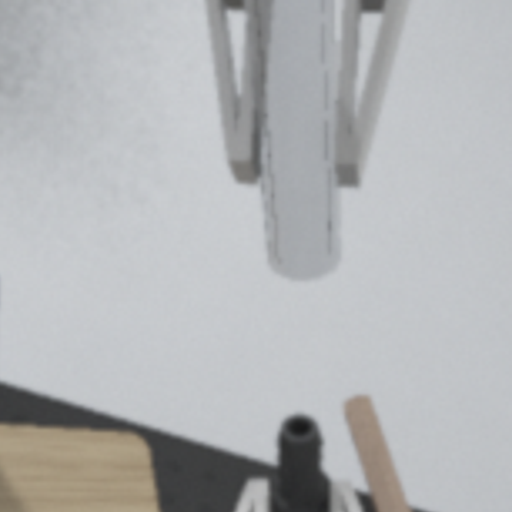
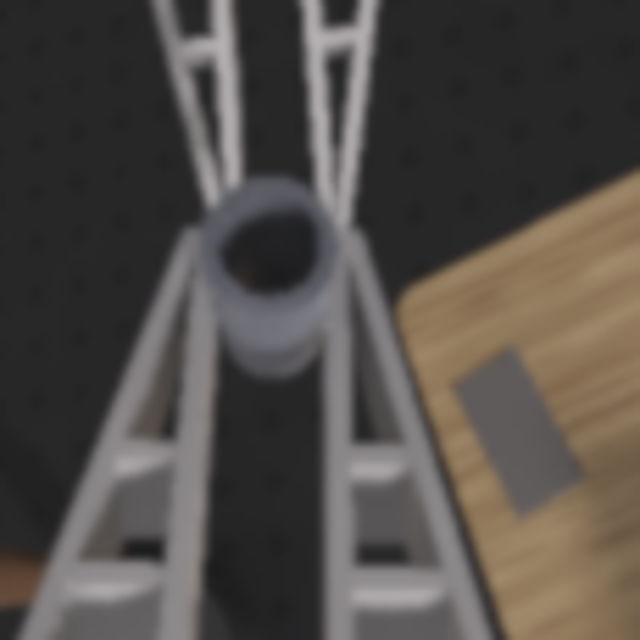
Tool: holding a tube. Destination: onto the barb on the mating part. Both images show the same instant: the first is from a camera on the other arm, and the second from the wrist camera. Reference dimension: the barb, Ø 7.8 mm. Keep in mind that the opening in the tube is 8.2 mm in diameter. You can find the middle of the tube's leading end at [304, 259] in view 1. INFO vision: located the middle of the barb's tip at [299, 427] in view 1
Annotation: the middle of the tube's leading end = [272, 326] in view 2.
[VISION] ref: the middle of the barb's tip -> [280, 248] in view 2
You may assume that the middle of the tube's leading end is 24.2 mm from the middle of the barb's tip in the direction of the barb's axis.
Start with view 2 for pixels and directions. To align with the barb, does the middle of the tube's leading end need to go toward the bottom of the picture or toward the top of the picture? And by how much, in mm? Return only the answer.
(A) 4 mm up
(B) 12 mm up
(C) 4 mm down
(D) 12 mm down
B

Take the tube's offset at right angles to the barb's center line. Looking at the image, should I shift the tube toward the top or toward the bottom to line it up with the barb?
Shift it toward the top of the image.

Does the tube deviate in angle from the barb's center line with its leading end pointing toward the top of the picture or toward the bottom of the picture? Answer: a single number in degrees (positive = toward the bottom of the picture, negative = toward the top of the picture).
+1

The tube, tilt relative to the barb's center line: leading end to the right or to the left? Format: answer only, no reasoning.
Left
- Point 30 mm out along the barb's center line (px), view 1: [297, 278]
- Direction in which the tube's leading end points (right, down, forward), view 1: [0.03, 0.72, 0.69]
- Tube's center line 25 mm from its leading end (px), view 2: [271, 294]
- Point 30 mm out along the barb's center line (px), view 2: [270, 209]
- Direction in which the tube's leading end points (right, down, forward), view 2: [0.01, 0.30, 0.95]
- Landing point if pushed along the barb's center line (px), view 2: [281, 345]
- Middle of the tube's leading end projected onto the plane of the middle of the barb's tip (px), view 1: [305, 374]
